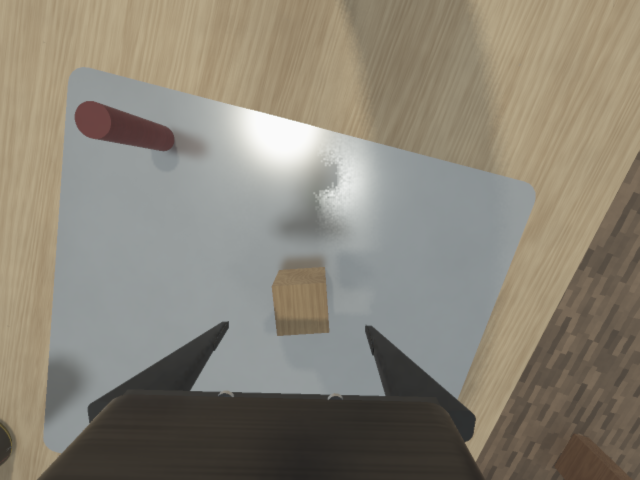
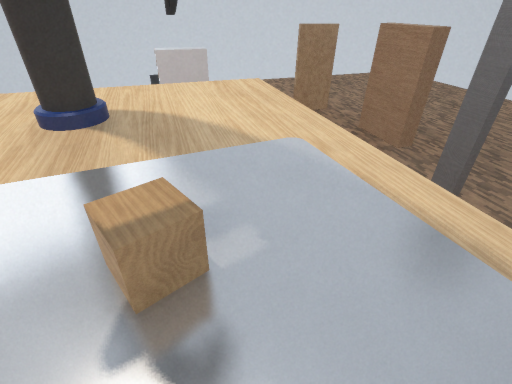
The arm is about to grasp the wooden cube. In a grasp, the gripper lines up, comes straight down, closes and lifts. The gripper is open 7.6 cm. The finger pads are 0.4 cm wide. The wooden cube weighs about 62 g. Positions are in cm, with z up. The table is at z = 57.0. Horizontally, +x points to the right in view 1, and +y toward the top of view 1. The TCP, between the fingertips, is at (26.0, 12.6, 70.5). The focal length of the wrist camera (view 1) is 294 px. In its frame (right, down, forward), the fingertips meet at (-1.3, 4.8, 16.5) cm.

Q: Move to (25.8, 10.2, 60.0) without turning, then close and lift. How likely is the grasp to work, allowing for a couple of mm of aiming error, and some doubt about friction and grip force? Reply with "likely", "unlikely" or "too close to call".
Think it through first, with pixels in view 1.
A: Open fingertips: (262, 294) and (344, 296)
Their height above the table: 3.0 cm
Way in: clear.
The fingers overlap it by 1.7 cm from their tips.
Width at the pads: 4.6 cm
Once gripped, the pads press on it about 5° from head-on.
Weight: about 62 g
Center of mass: (302, 299), 0.7 cm horizontally from the middle of where it's gripped
The pads can hold that.
Answer: likely
